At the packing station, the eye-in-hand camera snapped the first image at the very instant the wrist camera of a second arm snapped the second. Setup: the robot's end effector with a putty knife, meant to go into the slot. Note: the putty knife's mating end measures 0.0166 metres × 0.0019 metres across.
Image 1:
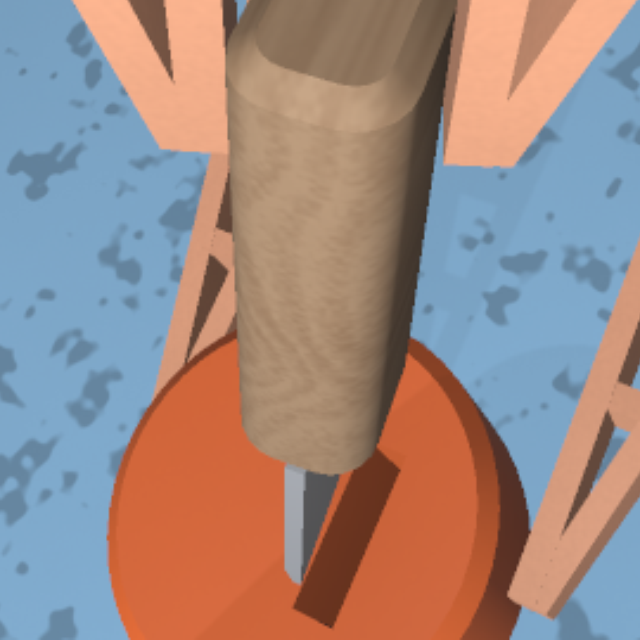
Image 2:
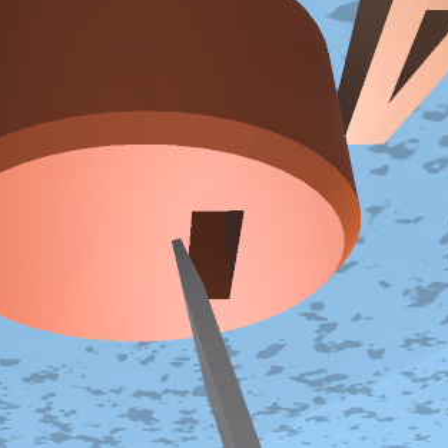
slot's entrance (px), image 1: (350, 530)
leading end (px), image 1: (318, 525)
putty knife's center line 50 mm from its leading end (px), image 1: (329, 301)
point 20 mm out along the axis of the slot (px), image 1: (296, 493)
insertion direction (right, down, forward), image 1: [0.25, 0.50, 0.83]
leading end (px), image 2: (185, 283)
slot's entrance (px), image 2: (212, 258)
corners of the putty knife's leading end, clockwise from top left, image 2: (171, 240), (180, 238), (198, 322), (190, 325)
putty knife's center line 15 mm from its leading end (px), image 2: (225, 402)
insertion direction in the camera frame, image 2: [-0.02, -0.76, 0.65]
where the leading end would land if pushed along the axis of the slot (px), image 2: (184, 263)
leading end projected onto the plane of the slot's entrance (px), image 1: (324, 529)
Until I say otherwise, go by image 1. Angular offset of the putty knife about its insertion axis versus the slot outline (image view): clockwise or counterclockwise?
counterclockwise
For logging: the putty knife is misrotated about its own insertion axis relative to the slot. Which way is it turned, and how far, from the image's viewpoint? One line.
counterclockwise 8 degrees
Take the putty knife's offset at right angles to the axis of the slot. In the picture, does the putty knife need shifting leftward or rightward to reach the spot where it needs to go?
It needs shifting rightward.
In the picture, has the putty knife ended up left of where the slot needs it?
Yes
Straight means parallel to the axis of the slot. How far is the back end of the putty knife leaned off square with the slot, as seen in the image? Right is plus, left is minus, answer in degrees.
18°
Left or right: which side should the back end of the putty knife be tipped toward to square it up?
Left
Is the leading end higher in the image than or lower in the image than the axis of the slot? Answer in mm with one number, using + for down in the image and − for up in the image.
-0.3
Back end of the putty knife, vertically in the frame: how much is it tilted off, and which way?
10°, up
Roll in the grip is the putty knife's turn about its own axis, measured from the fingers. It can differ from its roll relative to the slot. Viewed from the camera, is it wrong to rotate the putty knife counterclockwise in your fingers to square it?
No
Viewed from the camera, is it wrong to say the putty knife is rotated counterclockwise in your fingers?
Yes
